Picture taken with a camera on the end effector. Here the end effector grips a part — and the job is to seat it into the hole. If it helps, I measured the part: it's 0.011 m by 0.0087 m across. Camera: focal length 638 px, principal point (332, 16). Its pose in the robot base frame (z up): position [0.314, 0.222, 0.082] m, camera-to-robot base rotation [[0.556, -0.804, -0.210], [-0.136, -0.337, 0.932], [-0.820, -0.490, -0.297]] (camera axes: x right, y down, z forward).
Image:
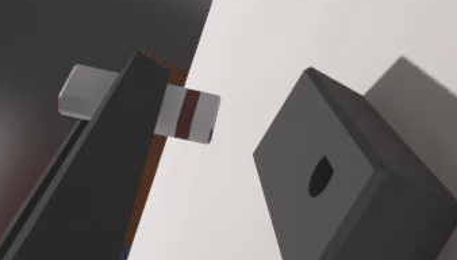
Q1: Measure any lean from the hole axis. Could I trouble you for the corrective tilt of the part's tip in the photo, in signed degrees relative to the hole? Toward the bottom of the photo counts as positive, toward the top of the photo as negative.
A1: +14°

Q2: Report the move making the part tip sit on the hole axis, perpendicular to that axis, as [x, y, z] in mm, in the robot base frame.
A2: [0.2, -0.7, 0.0]

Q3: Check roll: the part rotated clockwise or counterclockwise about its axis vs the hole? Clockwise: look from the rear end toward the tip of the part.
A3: clockwise

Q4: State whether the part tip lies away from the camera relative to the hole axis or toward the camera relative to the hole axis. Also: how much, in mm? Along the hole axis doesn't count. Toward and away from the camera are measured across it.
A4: away, 0.7 mm

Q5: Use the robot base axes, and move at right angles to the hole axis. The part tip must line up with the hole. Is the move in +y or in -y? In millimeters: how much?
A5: -y, 0.7 mm

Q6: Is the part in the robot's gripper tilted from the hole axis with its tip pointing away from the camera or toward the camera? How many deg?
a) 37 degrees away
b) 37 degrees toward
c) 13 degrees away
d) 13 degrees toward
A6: d

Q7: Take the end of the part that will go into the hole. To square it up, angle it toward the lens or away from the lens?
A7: Away from the lens
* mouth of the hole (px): (322, 174)
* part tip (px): (216, 120)
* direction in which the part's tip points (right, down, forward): [0.96, 0.23, 0.13]
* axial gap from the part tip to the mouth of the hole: 28.0 mm
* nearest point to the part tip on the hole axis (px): (216, 120)
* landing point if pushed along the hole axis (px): (321, 173)
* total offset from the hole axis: 0.7 mm
